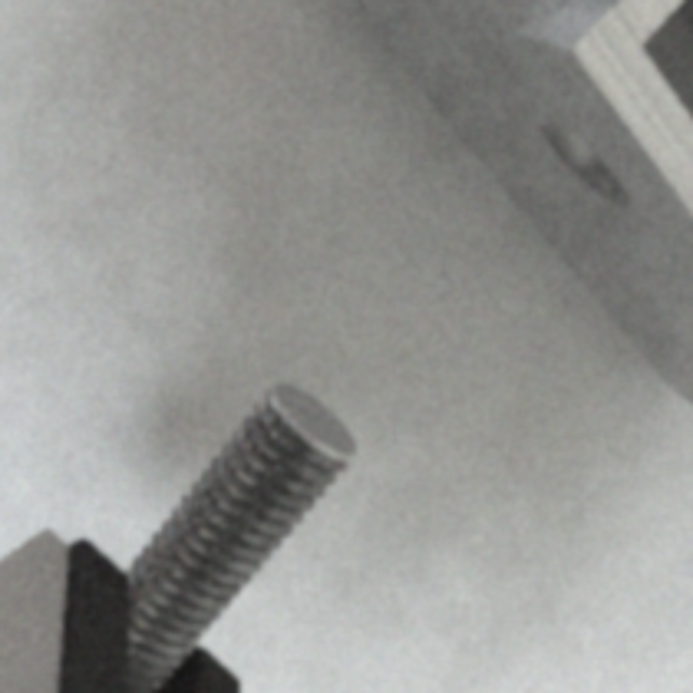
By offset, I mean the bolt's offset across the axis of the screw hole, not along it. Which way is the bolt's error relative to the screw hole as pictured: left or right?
Left

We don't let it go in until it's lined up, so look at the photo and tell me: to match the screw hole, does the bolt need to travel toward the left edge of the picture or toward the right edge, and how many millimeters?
Toward the right edge, 1.6 mm

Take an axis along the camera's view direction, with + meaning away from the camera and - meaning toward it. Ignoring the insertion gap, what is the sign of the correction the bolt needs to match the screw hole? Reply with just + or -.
+

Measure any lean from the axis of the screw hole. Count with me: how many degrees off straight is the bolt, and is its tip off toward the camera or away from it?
15 degrees, toward the camera.

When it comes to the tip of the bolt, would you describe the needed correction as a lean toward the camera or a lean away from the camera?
Away

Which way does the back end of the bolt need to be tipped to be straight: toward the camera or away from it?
The back end needs to be tipped toward the camera.
